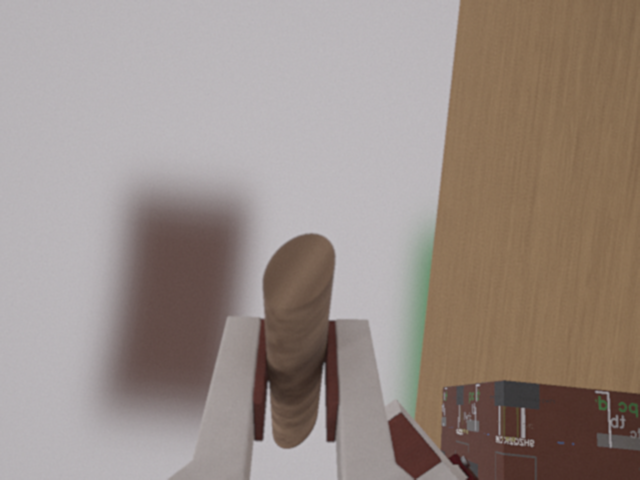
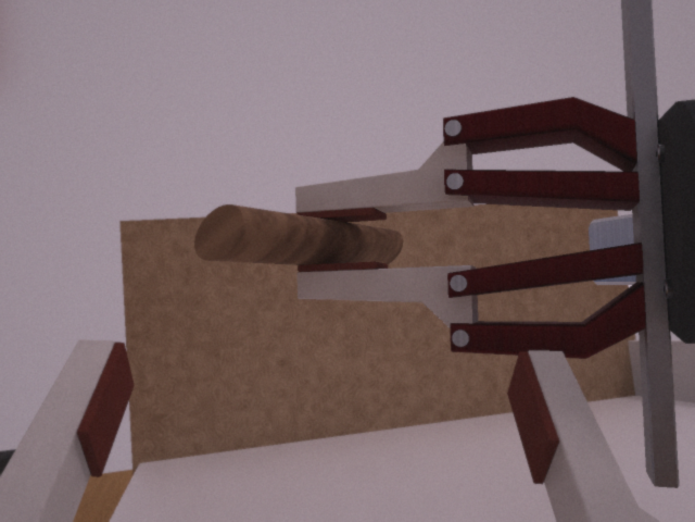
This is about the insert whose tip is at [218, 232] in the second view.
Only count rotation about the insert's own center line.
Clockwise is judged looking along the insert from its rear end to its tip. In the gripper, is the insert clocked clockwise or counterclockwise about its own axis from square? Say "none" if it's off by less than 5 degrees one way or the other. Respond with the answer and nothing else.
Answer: clockwise
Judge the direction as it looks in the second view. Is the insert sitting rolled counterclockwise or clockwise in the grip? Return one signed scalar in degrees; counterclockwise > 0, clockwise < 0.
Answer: 26.7
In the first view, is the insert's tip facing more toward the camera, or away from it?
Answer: away
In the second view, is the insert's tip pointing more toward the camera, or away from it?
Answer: toward
